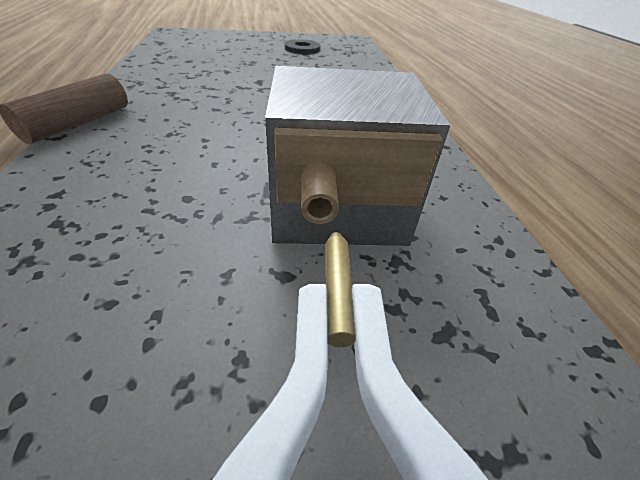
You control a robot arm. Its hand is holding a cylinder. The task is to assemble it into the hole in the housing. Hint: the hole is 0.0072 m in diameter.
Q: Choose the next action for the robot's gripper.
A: Move the cylinder 0.004 m to the left. Then slide it straight in.
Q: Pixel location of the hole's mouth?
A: [320, 209]
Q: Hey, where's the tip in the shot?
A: [336, 236]
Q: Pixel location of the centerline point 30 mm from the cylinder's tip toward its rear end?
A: [341, 338]
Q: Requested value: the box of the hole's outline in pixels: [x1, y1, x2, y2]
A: [307, 199, 332, 219]
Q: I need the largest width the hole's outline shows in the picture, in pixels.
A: 25 px
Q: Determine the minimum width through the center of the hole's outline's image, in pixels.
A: 20 px
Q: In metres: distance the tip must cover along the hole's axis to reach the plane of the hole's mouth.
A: 0.011 m
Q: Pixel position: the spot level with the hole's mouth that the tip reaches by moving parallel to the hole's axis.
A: [333, 209]
